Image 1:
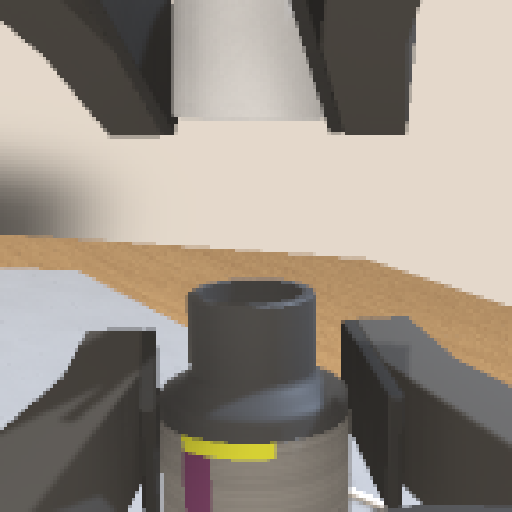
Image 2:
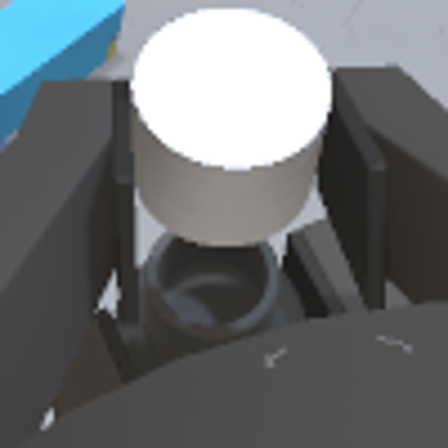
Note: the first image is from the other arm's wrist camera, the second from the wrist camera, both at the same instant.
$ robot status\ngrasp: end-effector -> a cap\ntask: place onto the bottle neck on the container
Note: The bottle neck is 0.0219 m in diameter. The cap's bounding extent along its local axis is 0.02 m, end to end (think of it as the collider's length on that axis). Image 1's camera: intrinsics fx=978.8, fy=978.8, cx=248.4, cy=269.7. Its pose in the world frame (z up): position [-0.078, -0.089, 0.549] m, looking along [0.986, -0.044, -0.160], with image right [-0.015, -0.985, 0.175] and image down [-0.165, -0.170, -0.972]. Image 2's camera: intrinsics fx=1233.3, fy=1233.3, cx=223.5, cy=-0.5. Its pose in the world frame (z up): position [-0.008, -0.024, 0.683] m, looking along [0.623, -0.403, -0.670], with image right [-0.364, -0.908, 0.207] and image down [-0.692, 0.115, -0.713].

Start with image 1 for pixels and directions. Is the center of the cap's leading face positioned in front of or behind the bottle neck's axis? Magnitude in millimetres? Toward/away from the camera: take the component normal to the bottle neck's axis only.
1 mm behind
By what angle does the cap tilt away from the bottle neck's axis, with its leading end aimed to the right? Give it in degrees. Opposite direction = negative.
-2
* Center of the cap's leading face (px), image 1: (252, 117)
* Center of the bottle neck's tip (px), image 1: (251, 291)
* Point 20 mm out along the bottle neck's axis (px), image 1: (248, 173)
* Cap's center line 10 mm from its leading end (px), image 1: (253, 55)
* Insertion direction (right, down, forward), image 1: [0.02, 0.98, 0.20]
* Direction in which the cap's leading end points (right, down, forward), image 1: [-0.01, 0.98, 0.20]
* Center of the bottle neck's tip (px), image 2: (212, 273)
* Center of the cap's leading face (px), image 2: (222, 167)
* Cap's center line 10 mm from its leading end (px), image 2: (227, 127)
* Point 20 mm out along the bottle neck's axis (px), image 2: (217, 207)
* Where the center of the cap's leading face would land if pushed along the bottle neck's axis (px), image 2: (216, 266)
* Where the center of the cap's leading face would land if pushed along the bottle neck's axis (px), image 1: (256, 290)
